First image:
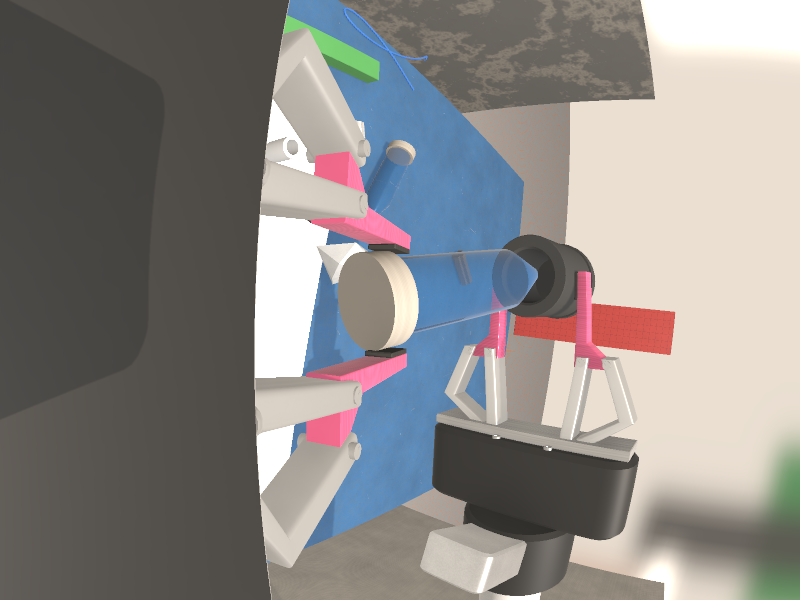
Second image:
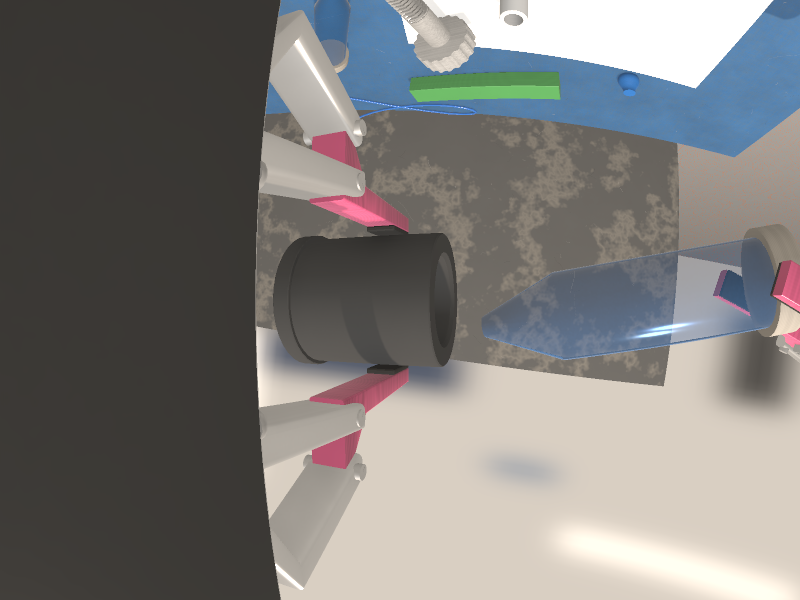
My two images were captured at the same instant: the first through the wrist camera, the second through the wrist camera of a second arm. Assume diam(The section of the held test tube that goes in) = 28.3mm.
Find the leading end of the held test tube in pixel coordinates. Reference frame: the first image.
x=532, y=274
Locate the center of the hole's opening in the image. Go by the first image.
x=527, y=275
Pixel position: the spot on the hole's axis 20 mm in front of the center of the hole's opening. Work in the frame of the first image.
x=511, y=272
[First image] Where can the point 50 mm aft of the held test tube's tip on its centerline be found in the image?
x=468, y=284
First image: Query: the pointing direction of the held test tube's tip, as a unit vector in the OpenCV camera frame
[0.77, -0.13, 0.62]
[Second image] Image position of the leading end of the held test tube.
x=484, y=326
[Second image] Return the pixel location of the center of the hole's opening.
x=445, y=299
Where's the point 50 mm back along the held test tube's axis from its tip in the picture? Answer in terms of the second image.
x=634, y=304
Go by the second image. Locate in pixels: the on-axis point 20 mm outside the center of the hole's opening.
x=503, y=299
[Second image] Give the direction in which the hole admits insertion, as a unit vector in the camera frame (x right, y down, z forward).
[-0.95, 0.00, 0.31]
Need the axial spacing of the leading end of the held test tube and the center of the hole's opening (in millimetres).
13.6 mm
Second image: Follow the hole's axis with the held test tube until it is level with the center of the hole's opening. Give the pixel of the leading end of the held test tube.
x=445, y=326
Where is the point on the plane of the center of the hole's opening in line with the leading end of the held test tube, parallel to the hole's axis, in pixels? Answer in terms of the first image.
x=542, y=276
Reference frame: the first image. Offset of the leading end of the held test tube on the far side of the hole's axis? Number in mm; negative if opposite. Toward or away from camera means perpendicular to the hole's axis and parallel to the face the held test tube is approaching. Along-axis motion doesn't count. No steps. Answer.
-8.9
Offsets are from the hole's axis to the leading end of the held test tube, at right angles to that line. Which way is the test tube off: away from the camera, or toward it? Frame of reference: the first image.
toward
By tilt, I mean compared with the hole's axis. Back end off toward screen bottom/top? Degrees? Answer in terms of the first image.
Toward screen bottom, 10°
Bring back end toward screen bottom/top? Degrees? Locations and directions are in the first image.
Toward screen top, 10°
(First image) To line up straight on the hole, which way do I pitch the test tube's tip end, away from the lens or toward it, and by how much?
Away from the lens, 7°
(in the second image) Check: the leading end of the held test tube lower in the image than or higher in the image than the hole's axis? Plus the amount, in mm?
Lower, 8.9 mm
